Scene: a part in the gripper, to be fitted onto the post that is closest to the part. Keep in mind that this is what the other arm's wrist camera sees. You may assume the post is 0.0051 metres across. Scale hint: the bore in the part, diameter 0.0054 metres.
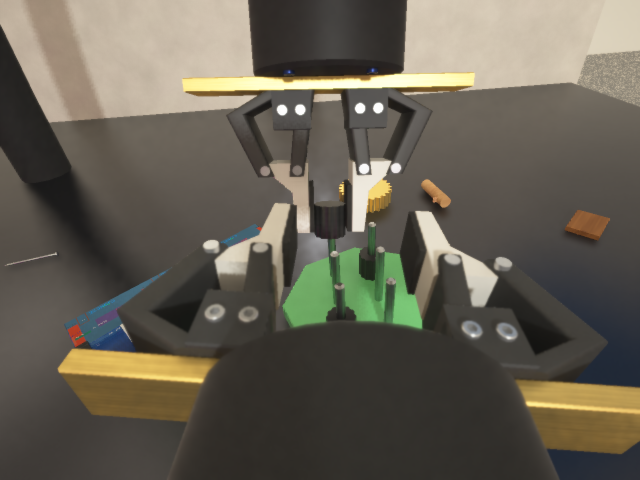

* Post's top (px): [334, 252]
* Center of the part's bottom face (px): [330, 234]
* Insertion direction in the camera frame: [0.07, 0.81, 0.59]
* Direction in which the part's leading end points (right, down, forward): [0.02, 0.95, 0.31]
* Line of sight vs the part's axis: 73.1°
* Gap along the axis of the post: 12.1 mm
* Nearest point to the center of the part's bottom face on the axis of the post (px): [333, 234]
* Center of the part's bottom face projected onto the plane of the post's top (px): [331, 252]
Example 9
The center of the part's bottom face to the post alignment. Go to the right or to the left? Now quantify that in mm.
1.9 mm right
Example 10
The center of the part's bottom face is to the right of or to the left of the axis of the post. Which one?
Left
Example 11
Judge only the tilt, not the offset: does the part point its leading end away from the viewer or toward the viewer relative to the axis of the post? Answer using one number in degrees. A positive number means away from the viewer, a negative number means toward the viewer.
-18.2
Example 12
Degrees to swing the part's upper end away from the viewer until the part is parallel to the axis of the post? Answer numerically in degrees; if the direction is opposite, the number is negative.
-18.2
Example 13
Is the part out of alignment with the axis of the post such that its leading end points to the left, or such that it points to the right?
Left
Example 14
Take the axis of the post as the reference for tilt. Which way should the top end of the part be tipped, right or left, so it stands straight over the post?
It should be tipped left.
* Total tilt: 18.4°
